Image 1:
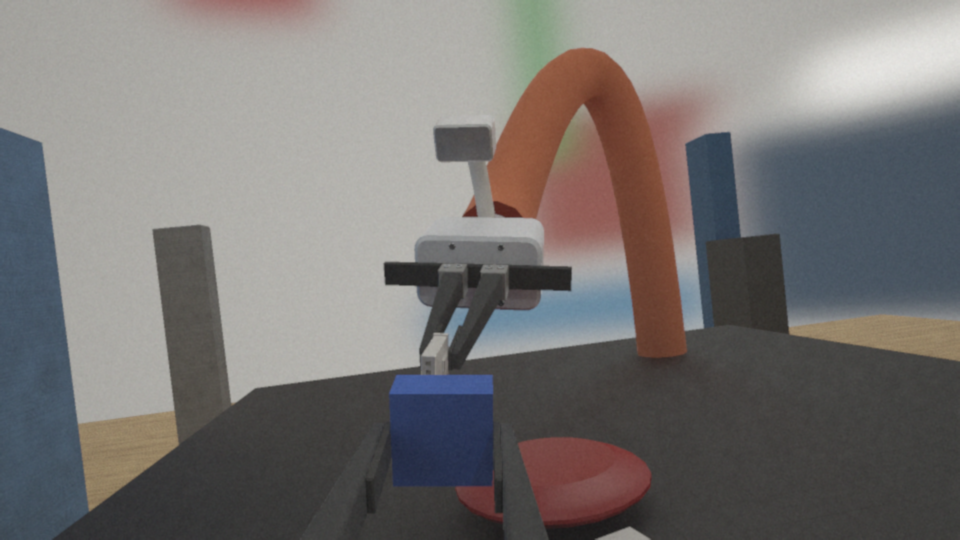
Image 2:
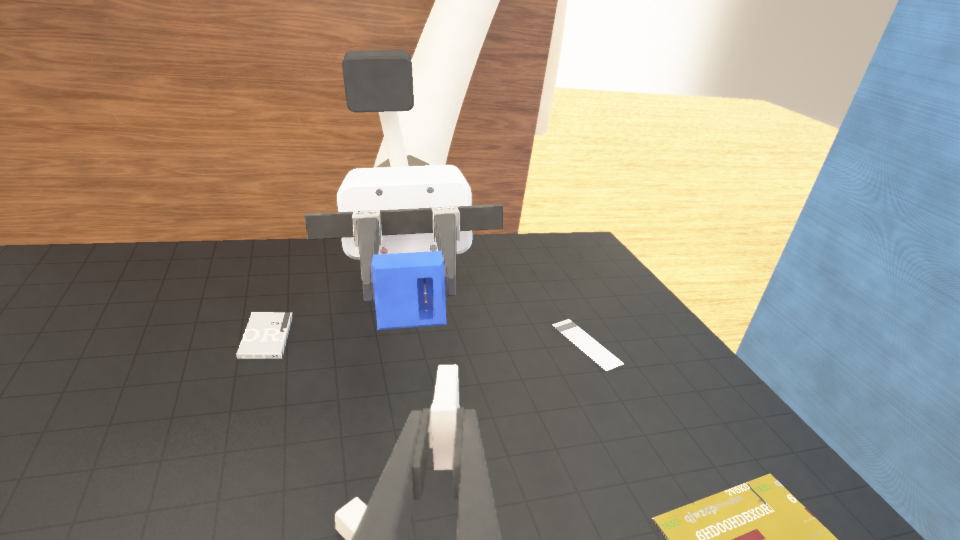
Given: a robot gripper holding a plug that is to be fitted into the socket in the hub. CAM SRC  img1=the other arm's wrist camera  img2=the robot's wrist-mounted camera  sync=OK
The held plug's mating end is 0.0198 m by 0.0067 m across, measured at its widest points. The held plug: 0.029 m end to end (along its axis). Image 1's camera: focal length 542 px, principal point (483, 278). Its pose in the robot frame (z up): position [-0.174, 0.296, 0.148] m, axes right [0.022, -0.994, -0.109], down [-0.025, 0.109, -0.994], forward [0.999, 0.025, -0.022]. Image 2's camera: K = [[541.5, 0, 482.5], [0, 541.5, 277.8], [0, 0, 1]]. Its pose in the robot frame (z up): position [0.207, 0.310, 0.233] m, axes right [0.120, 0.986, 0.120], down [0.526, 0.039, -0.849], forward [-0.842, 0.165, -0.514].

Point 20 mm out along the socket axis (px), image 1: (430, 394)
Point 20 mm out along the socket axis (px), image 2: (428, 317)
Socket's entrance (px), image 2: (425, 298)
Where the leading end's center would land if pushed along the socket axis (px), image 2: (438, 318)
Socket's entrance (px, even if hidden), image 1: (425, 420)
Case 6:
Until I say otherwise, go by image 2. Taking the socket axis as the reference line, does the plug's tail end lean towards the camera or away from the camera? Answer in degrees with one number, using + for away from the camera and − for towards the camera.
-1
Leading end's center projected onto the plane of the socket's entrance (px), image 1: (411, 447)
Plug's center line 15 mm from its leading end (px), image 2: (446, 414)
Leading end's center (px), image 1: (428, 377)
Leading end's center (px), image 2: (449, 389)
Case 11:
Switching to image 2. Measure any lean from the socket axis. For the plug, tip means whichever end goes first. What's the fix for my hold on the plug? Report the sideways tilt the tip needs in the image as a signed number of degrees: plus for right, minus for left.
-7°
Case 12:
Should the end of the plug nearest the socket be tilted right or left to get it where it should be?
left
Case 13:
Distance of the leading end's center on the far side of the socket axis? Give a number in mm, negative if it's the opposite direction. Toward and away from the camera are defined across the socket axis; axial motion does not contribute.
10
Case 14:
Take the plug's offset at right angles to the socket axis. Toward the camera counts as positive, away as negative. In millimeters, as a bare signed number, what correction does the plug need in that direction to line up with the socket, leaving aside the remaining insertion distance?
10
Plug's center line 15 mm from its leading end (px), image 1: (435, 364)
